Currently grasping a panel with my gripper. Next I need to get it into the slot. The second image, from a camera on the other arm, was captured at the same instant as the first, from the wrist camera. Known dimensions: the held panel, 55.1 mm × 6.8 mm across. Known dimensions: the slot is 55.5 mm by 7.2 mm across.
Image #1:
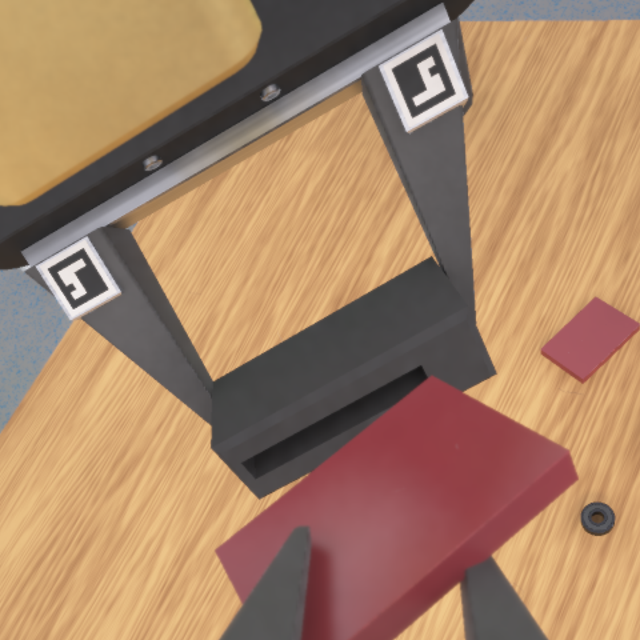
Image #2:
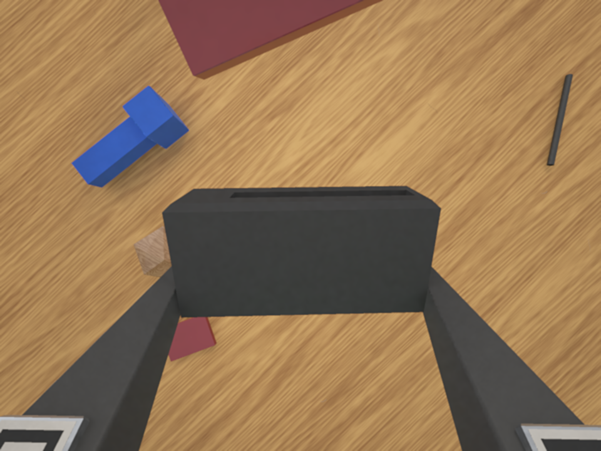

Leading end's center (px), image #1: (334, 471)
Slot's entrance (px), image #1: (335, 424)
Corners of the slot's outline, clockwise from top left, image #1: (240, 462), (421, 364), (431, 385), (255, 479)
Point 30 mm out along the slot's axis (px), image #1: (353, 498)
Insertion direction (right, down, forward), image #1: [-0.18, -0.63, 0.76]
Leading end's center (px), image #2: (318, 25)
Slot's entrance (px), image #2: (321, 193)
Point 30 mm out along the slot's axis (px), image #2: (323, 86)
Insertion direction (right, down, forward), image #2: [0.01, 0.94, 0.34]
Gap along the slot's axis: 39.4 mm
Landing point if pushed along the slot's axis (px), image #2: (316, 210)
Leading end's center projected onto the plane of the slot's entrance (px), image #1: (311, 371)

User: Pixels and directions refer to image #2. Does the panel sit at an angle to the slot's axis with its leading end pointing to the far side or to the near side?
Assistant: Far side

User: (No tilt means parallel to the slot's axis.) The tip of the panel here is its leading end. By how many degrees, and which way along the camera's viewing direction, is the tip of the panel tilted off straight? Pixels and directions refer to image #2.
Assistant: 3° away from the camera

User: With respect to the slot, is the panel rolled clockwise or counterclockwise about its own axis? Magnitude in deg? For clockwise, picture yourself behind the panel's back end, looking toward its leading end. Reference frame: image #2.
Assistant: Clockwise, 1°

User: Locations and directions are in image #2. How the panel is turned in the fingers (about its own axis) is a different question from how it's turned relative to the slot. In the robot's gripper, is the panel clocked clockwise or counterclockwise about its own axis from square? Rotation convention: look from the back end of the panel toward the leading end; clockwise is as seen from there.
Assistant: Counterclockwise

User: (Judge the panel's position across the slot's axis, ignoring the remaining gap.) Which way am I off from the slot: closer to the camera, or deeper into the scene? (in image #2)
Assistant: Closer to the camera.

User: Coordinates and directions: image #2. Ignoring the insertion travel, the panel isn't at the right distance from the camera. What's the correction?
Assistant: Move it farther from the camera.

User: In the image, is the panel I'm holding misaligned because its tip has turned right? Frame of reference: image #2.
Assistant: Yes

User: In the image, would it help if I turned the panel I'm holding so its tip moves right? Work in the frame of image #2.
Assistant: No

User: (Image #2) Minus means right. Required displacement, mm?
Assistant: -1.4 mm

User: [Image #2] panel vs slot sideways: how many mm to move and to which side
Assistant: 1.4 mm, right

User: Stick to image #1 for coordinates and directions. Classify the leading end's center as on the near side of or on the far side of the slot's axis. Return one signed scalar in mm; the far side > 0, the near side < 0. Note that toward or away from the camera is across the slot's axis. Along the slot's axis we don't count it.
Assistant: -17.4

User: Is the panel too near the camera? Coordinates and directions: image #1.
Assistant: Yes
